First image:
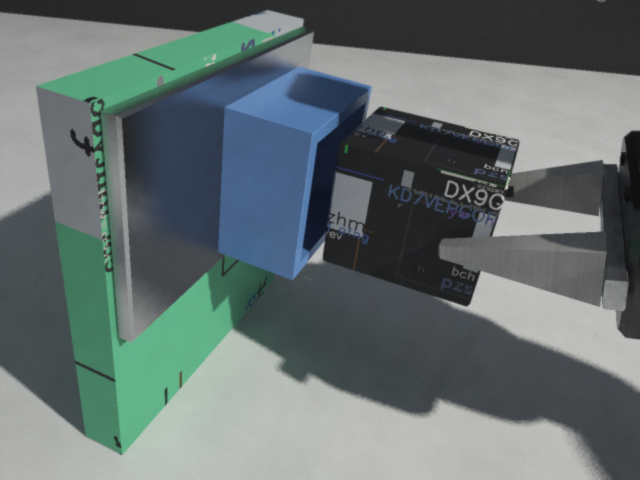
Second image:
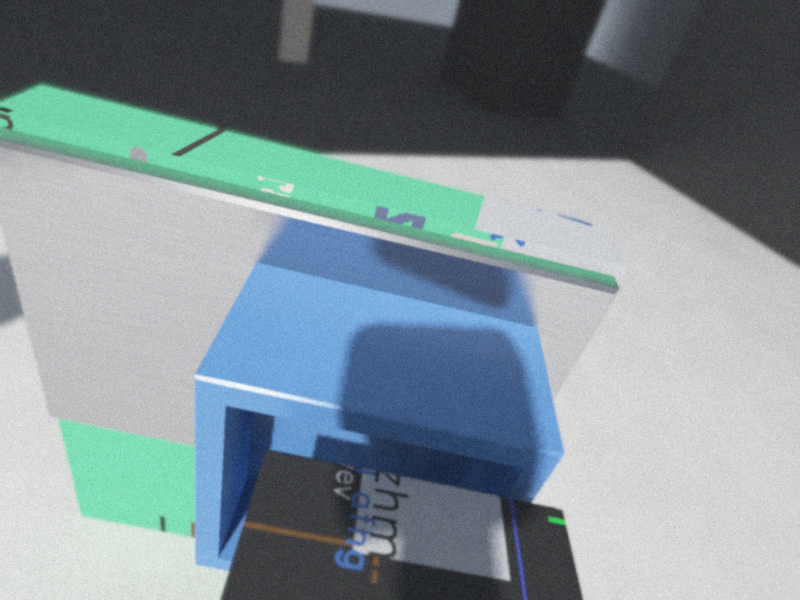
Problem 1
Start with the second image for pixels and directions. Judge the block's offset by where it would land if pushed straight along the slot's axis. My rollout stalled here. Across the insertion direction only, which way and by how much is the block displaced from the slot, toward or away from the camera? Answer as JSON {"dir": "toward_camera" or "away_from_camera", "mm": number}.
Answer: {"dir": "away_from_camera", "mm": 3}

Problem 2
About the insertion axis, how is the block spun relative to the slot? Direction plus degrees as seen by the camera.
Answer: CW 2°

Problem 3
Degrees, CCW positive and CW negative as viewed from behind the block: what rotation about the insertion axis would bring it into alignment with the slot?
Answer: 2°

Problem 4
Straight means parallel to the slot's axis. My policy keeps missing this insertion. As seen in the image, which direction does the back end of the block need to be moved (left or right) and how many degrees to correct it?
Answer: Left, 2 degrees

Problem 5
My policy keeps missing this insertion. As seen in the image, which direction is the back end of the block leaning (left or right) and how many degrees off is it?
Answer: Right, 2 degrees

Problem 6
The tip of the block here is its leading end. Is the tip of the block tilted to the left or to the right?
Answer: The tip is tilted to the left.

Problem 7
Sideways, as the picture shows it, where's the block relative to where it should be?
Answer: Too far right

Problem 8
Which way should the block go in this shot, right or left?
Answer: It should go left.

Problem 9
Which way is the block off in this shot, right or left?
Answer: It's off to the right.
